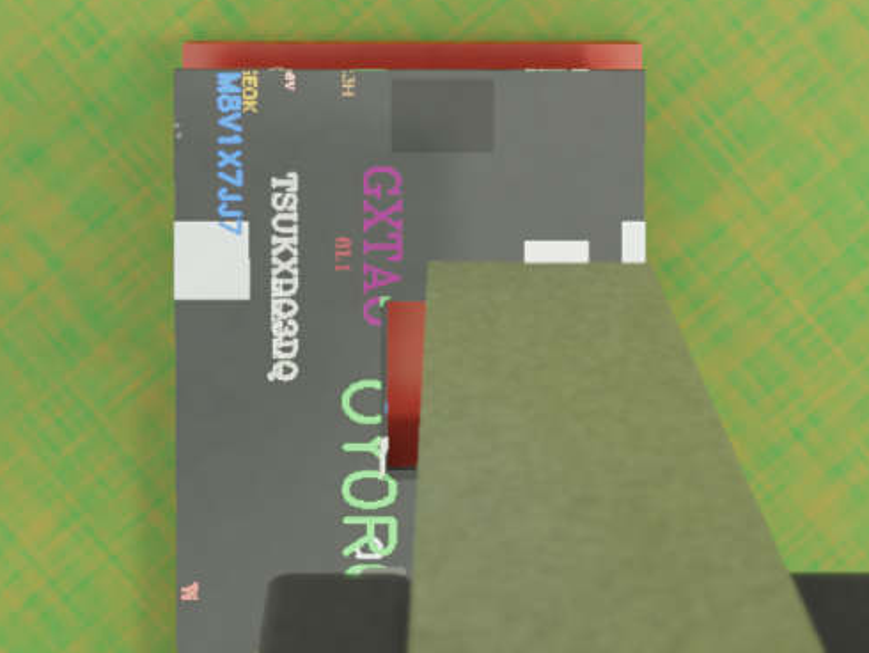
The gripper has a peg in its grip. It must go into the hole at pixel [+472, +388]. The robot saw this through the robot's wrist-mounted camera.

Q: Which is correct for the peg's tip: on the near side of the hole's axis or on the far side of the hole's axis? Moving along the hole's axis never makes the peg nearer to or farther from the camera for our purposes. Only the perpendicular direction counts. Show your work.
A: Tip at (537, 366), hole at (472, 388)
Gap along the axis ≈ 43.9 mm
Pushed straight in, it lands at (515, 257)
Its miss has a component of 124.2 px to the near side
Scale that way ≈ 7.56 px/mm
Offset = 124.2 / 7.56 = 16.4 mm
Answer: Near side
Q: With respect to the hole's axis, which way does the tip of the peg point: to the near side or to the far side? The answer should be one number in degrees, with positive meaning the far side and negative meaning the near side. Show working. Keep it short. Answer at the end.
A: If it were straight, the peg would be seen about 18° from end-on
It's seen about 22° from end-on
Its back end leans 22 - 18 = 4° to the far side, so its tip points to the near side
Answer: -4
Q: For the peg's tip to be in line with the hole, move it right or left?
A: Left
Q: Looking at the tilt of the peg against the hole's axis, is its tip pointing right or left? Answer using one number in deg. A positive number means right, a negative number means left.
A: +1
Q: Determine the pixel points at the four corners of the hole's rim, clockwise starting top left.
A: (387, 303), (558, 303), (558, 472), (387, 472)
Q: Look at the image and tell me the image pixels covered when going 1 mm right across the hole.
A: 7.6
